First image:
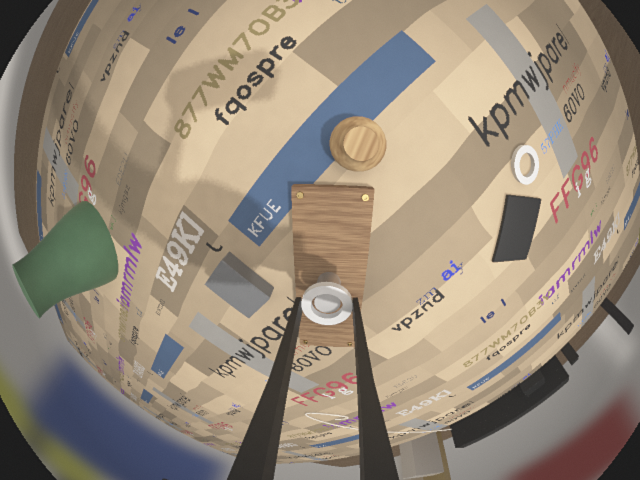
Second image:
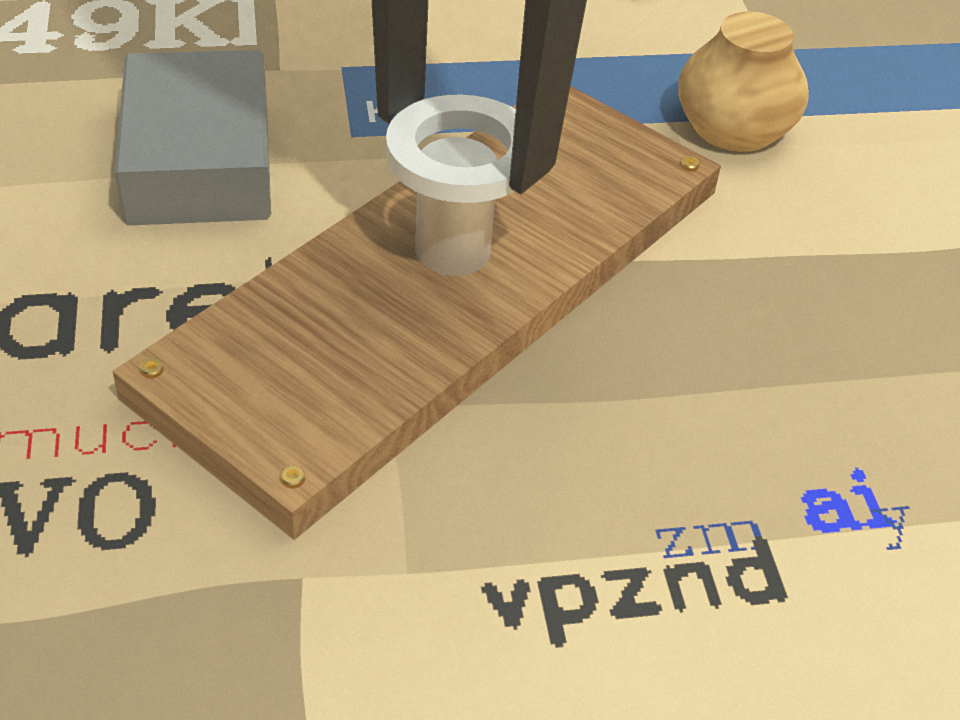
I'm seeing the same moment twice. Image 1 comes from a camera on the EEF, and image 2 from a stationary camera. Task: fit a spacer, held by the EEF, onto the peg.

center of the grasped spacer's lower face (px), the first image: (327, 302)
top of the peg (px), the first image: (327, 303)
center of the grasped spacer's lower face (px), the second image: (462, 156)
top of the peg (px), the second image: (457, 161)
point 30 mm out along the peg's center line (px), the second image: (465, 36)
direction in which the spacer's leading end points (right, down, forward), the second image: [-0.05, 0.71, 0.71]
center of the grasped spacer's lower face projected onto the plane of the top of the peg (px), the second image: (462, 158)
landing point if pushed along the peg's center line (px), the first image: (327, 301)

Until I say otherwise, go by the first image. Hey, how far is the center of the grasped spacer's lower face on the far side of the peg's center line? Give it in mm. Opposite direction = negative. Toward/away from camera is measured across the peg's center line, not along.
-1.4
